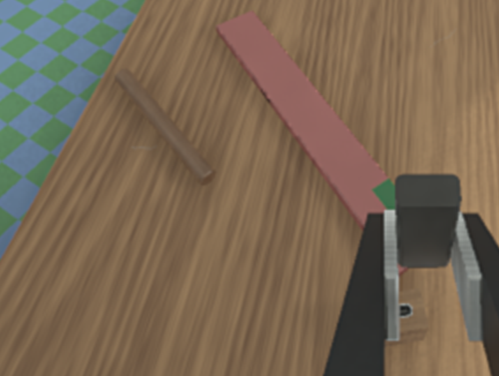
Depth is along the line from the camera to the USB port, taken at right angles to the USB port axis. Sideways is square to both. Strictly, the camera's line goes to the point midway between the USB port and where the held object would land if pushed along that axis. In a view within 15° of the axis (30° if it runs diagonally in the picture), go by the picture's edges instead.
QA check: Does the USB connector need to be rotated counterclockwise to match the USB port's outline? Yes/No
Yes

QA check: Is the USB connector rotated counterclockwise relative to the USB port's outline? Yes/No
No

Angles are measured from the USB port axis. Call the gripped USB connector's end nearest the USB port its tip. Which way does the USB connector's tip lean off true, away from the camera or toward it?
Away

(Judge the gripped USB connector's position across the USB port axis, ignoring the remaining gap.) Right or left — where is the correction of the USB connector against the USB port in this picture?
Left

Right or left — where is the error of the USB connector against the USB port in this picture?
Right

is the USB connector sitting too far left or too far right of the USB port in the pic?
too far right

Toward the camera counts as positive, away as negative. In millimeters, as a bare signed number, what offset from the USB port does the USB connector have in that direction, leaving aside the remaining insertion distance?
3.6

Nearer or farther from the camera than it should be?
nearer

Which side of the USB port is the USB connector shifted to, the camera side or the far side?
The camera side, 3.6 mm.

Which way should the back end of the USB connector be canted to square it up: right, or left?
It should be canted right.
